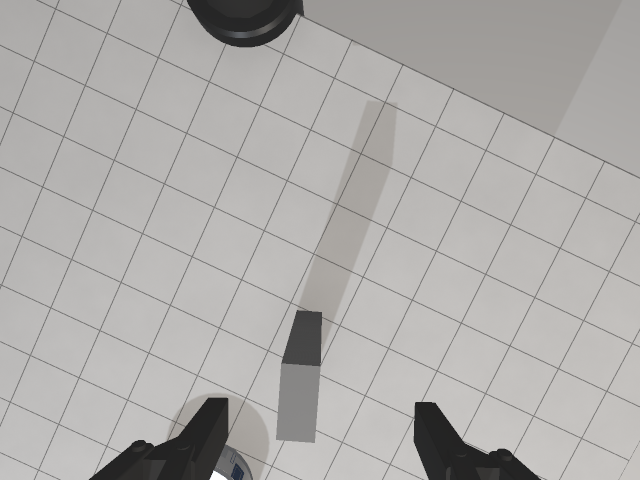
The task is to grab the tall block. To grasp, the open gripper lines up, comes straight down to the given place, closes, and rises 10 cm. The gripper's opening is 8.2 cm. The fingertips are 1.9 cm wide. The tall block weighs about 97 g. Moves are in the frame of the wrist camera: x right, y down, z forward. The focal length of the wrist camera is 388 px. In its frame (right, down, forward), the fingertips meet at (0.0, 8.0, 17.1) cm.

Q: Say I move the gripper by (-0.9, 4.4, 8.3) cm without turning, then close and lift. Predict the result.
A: The fingers miss it, and close on air.
